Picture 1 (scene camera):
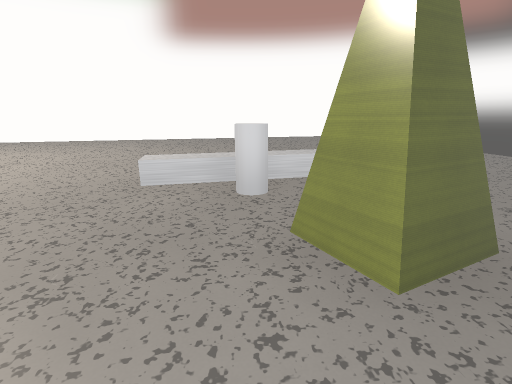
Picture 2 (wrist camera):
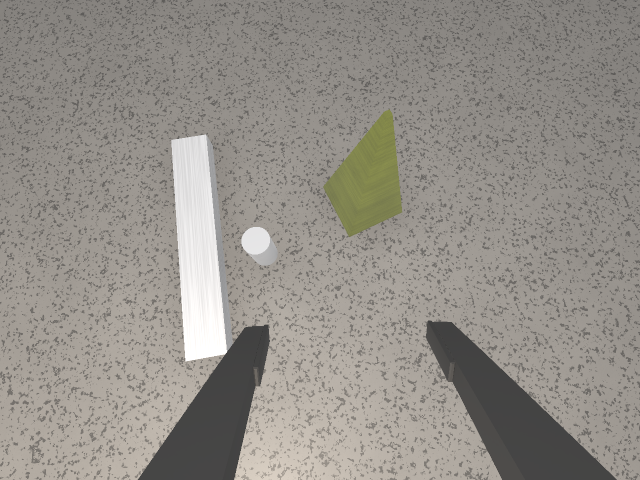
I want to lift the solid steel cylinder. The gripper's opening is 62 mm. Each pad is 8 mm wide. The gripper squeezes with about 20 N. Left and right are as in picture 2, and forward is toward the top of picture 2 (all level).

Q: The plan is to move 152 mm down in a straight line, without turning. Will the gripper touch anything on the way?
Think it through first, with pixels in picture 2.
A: Path of the gripper's tip: [347, 330] to [334, 330]
Height above the table: 164 mm to 12 mm
Nothing is in the way.
Answer: No.
